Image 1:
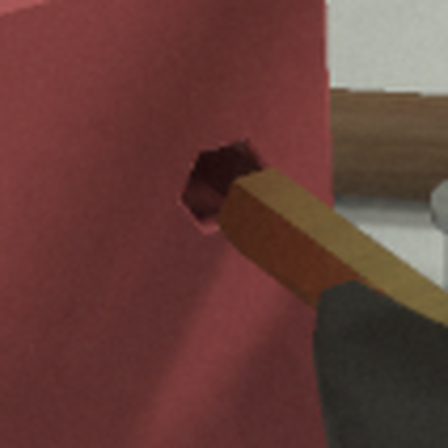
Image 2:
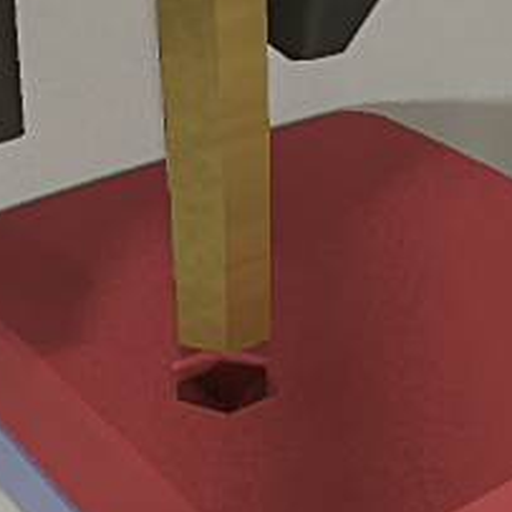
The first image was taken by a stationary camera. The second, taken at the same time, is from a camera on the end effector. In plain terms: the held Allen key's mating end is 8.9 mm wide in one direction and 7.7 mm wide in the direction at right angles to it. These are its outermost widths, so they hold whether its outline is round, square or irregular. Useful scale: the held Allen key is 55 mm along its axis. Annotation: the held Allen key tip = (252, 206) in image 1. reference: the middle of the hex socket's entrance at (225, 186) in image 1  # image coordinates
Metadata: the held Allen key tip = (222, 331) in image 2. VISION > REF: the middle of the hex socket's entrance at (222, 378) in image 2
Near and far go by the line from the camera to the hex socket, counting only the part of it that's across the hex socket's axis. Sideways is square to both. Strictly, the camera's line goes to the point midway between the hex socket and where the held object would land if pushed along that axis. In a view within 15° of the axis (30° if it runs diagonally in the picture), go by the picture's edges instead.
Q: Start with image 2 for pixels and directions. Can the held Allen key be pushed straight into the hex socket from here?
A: Yes. It's lined up and straight, so push it straight in.
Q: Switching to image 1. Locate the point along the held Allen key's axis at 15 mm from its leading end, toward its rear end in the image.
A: (339, 271)
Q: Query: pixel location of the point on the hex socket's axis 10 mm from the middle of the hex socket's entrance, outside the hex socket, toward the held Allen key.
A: (280, 228)
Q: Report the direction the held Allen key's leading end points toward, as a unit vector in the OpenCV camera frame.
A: [-0.55, -0.38, 0.74]
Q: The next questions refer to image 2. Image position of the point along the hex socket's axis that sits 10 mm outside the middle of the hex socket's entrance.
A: (221, 280)
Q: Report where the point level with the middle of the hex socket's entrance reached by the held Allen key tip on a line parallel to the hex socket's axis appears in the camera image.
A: (222, 378)
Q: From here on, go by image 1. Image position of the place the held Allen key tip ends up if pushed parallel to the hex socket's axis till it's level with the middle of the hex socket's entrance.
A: (225, 186)
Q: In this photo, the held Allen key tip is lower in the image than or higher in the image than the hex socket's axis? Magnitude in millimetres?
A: 0.0 mm
